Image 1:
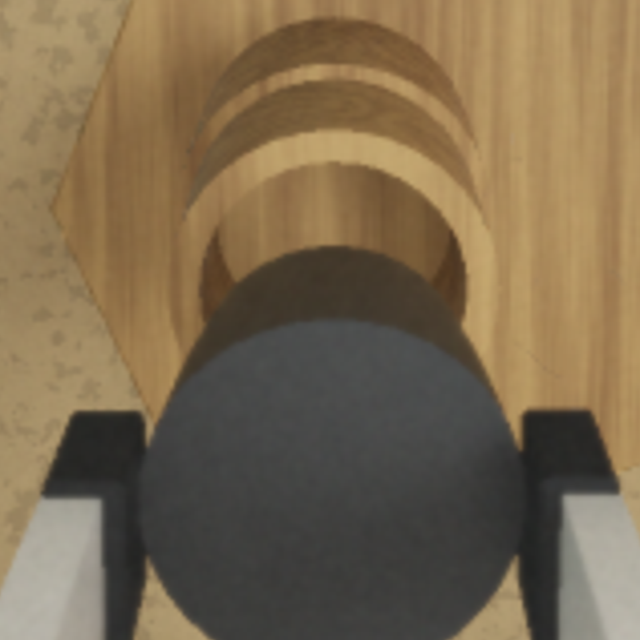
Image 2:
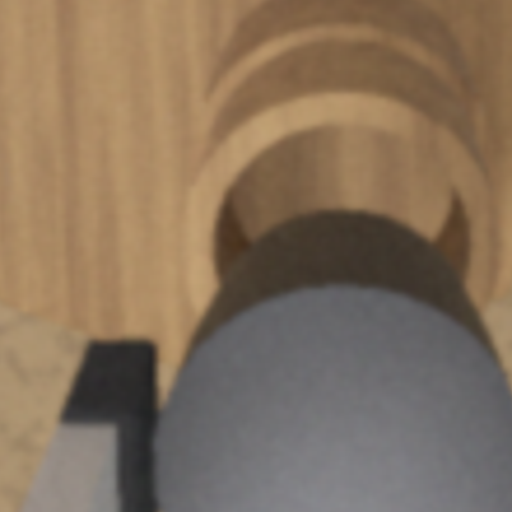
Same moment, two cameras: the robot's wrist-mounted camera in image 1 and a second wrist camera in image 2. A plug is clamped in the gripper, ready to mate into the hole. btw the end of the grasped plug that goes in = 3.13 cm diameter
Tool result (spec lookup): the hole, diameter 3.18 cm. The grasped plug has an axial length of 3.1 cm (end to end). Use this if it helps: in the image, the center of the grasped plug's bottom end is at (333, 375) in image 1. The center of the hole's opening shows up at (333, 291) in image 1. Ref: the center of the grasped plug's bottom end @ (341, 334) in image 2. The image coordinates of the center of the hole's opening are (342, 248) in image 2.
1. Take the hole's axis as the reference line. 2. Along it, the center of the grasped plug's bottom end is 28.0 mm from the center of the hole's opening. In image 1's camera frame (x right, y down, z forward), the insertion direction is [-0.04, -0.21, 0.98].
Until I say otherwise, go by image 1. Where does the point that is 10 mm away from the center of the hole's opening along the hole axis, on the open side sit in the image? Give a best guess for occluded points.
(333, 318)
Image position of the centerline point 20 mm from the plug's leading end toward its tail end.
(333, 453)
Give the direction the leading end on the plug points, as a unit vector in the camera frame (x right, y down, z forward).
[-0.04, -0.21, 0.98]
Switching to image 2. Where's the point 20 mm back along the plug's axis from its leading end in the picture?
(341, 413)
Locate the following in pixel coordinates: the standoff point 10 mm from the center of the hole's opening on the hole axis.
(341, 276)
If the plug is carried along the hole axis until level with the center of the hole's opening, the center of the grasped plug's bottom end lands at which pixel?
(342, 248)
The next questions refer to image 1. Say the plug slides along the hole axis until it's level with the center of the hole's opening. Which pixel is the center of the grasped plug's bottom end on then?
(333, 291)
